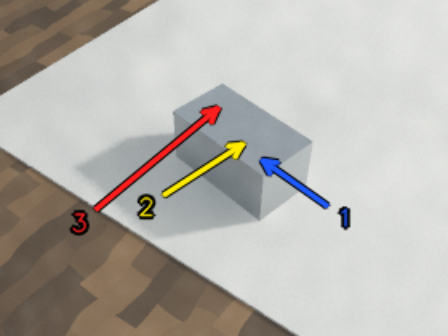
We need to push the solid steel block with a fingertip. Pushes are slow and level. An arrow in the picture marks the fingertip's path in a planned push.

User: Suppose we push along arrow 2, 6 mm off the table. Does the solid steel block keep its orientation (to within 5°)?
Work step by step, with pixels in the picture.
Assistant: The push goes from [164, 194] to [242, 144].
In the picture, it goes mostly right.
The center of mass is at [240, 149]. Projected to the push's height, it's at [239, 159].
The push's line passes above the center of mass.
Pushing right, above the center of mass, turns it clockwise.
Answer: No.
